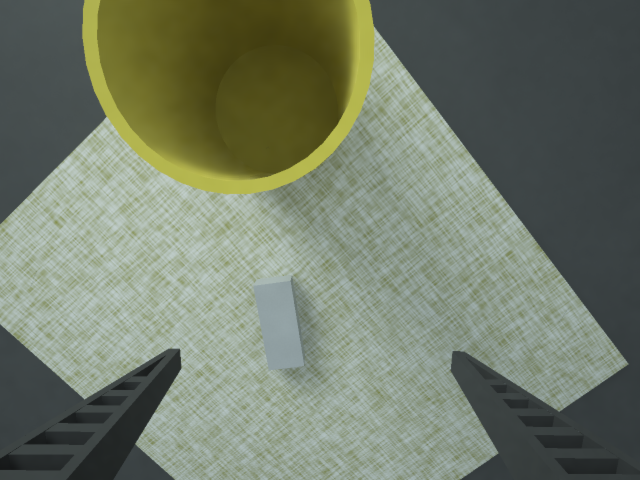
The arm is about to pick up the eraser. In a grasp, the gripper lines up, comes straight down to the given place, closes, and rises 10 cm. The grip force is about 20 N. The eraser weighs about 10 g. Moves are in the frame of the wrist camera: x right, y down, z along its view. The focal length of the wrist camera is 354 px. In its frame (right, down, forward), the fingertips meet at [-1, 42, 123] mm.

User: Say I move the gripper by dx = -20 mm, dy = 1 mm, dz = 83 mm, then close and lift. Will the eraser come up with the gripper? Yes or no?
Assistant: Yes

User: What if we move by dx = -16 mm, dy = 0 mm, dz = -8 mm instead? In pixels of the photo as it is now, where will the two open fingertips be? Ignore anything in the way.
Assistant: [122, 366] and [411, 369]

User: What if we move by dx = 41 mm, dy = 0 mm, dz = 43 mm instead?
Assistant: [305, 327] and [505, 329]
